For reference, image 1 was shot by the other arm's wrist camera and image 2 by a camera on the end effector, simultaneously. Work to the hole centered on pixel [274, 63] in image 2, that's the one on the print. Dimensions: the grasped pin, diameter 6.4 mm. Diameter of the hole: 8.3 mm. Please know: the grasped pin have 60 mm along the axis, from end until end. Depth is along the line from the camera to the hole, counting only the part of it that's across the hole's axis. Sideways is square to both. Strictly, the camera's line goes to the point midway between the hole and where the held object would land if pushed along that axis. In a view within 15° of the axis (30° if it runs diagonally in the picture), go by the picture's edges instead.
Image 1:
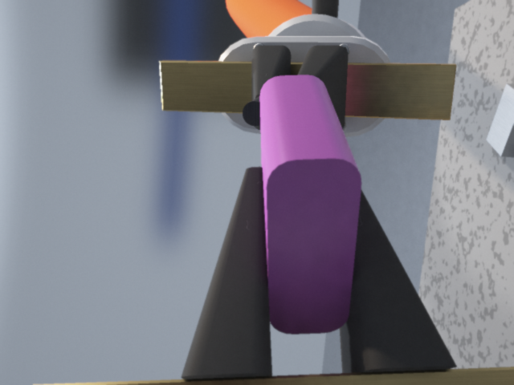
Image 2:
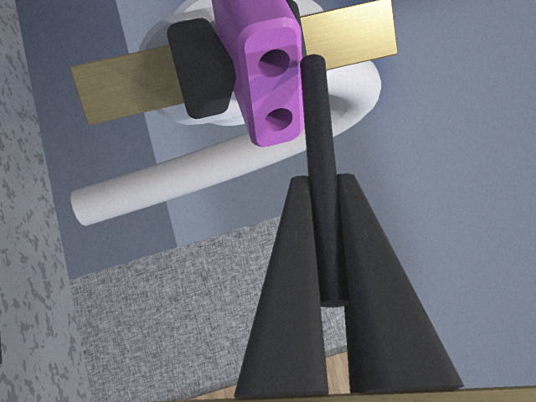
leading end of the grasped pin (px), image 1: (254, 113)
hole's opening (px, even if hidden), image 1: (291, 117)
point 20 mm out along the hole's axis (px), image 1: (285, 89)
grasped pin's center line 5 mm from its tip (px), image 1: (258, 110)
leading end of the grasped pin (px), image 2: (312, 62)
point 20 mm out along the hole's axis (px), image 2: (297, 114)
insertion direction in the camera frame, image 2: [-0.26, -0.74, 0.62]
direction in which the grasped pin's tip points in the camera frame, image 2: [-0.04, -0.91, 0.42]
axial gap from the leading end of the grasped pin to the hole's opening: 0.0031 m
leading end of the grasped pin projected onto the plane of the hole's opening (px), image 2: (308, 55)
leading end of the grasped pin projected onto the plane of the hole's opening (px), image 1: (254, 118)
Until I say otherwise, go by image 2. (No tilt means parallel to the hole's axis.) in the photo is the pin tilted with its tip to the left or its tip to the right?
right
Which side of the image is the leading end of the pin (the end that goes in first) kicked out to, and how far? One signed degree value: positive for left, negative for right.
-18°
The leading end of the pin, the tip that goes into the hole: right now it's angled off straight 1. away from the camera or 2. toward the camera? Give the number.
2
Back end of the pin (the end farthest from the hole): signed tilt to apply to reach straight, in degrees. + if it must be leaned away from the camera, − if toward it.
-9°
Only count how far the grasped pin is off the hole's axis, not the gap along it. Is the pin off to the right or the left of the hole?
It's off to the right.
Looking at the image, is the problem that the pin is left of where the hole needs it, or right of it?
It's right of it.
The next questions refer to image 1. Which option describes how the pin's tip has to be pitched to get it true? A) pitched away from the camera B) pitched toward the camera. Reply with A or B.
A
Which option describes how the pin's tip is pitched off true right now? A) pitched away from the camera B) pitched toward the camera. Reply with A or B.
B
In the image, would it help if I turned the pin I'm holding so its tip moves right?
Yes
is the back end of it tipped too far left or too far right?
right
